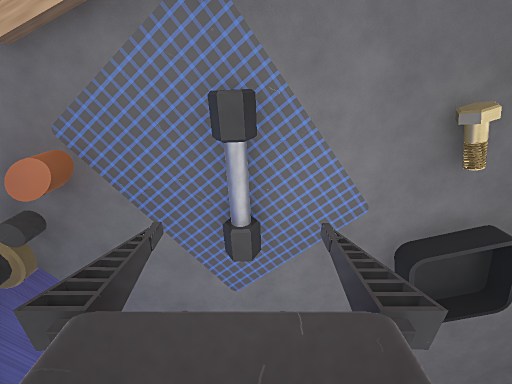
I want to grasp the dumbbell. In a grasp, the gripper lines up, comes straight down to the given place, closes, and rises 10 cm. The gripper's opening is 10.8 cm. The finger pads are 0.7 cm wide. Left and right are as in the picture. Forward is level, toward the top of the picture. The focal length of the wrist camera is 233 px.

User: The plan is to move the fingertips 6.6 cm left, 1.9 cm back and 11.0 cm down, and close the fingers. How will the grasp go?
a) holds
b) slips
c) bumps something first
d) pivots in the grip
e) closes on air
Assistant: c

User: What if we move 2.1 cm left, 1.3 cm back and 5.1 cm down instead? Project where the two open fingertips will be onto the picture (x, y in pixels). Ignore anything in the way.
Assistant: [161, 208] and [281, 210]

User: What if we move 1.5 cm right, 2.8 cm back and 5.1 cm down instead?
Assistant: [203, 223] and [318, 224]

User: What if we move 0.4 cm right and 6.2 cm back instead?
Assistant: [181, 293] and [317, 294]

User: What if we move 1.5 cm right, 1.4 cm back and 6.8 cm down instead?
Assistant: [205, 201] and [316, 203]
